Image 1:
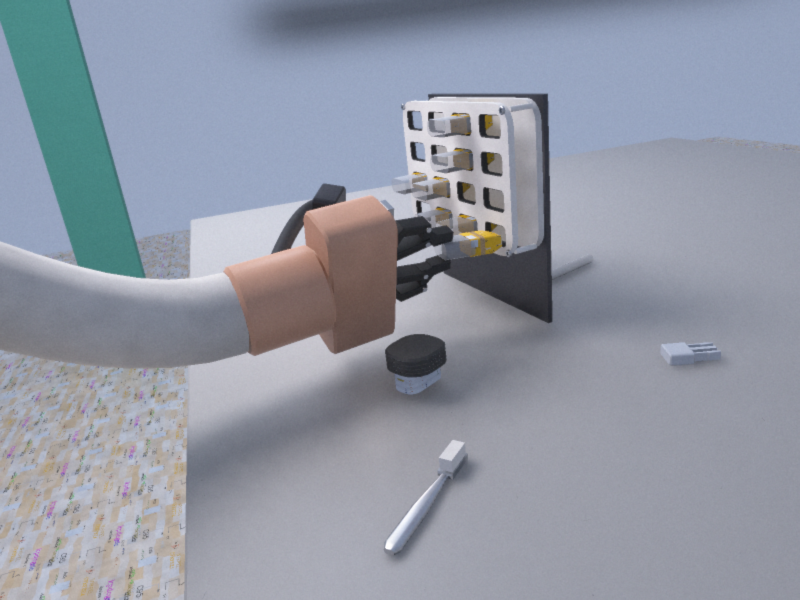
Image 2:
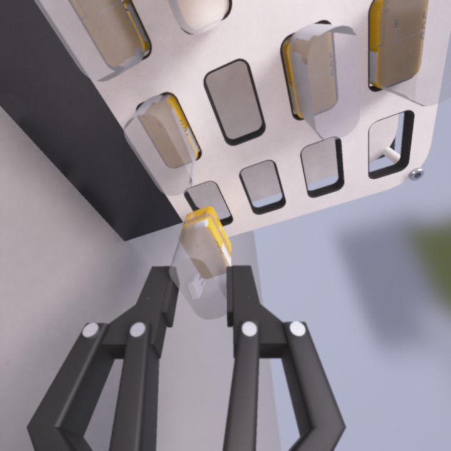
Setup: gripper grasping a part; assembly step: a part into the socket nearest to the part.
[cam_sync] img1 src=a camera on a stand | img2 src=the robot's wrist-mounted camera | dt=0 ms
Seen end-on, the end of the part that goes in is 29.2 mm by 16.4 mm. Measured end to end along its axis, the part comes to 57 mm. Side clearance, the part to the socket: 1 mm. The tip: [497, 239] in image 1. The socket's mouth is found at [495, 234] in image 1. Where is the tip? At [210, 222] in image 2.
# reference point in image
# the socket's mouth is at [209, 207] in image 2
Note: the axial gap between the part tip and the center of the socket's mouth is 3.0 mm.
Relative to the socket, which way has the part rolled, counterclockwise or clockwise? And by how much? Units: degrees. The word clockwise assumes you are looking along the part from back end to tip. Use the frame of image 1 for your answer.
2° counterclockwise

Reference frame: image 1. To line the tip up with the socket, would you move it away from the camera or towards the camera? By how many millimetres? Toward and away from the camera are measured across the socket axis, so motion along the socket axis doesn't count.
6.6 mm away

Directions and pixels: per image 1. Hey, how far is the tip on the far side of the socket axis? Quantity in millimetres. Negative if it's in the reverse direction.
-6.6

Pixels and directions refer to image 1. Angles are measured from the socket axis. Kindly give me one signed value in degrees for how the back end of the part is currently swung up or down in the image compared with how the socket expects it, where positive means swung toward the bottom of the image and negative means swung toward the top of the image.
-5°

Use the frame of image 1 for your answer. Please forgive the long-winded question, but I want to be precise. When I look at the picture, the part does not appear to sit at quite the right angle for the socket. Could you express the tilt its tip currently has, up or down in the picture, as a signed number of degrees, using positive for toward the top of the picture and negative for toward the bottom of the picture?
-5°

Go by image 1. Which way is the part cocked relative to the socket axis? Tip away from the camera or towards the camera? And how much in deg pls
9° towards

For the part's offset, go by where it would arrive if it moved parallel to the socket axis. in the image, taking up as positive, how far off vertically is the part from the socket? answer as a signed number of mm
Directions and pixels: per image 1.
-5.5 mm

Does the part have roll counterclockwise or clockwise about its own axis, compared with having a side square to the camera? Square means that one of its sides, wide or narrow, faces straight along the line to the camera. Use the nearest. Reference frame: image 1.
Clockwise

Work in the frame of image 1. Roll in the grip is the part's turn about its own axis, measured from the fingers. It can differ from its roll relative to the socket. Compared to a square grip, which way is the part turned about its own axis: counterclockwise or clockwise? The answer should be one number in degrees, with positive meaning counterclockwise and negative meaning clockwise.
+22
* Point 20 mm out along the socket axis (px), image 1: [477, 238]
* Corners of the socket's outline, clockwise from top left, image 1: [485, 221], [504, 227], [505, 247], [486, 240]
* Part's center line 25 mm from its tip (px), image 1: [472, 243]
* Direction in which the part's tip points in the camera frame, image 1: [0.96, -0.18, 0.23]
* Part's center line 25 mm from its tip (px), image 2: [207, 245]
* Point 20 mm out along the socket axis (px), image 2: [208, 230]
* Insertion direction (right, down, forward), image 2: [-0.03, -0.65, 0.76]
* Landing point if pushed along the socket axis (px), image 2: [210, 218]
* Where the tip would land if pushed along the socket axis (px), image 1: [500, 238]

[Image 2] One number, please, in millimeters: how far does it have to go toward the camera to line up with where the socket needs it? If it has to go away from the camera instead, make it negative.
+8.6 mm

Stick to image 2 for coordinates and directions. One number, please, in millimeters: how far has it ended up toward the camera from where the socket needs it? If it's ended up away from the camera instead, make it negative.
-8.6 mm
